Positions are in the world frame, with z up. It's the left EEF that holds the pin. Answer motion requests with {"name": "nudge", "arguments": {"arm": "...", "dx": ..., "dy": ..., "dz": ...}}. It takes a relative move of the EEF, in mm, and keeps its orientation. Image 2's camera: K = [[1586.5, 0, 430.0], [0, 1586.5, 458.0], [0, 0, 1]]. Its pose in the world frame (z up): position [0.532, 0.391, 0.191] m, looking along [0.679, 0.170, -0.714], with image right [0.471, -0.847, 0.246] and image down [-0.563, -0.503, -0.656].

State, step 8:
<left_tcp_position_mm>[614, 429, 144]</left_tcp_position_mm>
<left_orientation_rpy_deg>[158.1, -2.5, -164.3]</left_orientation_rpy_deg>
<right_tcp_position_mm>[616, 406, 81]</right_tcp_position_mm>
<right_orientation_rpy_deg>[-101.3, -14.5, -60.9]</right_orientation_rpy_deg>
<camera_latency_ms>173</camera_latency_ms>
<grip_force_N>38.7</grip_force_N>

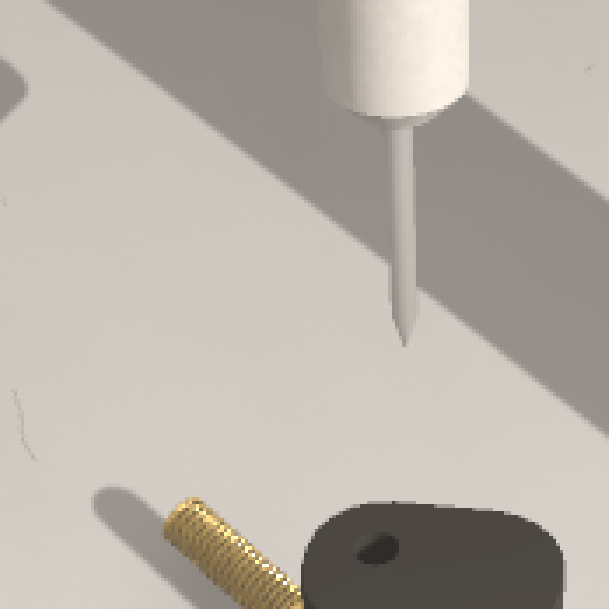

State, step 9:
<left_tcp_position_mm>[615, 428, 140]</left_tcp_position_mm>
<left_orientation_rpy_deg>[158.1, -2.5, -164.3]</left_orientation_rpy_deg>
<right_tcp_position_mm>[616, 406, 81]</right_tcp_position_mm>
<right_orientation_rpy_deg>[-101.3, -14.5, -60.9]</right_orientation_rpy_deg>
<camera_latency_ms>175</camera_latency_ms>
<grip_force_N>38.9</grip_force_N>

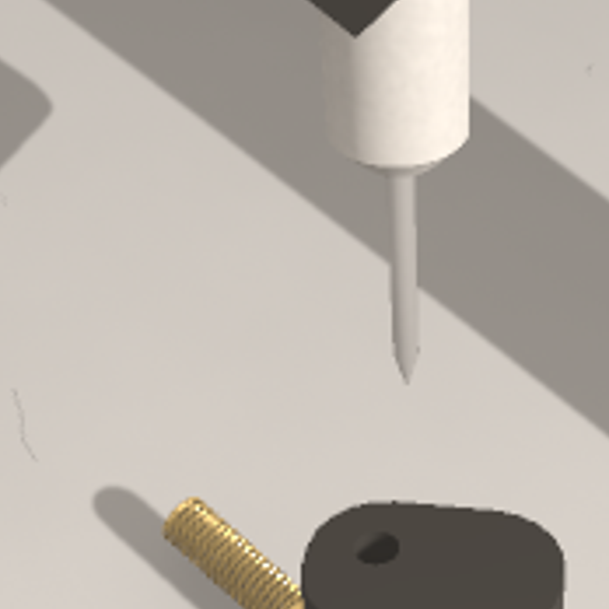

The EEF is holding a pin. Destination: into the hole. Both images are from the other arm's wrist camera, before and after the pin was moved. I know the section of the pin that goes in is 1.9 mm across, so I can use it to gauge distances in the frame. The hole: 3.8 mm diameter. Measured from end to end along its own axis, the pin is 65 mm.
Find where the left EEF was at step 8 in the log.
[614, 429, 144]

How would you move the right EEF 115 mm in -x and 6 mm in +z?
{"name": "nudge", "arguments": {"arm": "right", "dx": -115, "dy": 0, "dz": 6}}

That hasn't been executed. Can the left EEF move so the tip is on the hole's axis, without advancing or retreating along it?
{"name": "nudge", "arguments": {"arm": "left", "dx": -3, "dy": 2, "dz": -1}}
